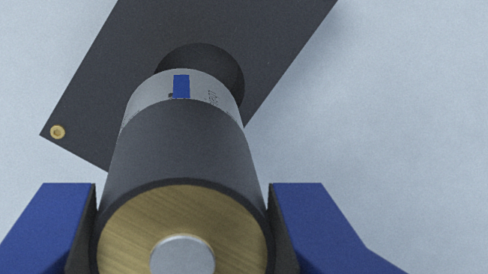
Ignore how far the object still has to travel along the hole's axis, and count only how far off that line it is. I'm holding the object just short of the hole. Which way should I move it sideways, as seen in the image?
Right.

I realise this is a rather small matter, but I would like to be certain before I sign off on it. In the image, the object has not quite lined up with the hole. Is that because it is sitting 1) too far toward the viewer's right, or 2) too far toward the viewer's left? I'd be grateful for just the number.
2

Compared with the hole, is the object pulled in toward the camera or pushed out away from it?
Pulled in

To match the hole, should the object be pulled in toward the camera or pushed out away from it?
Pushed out
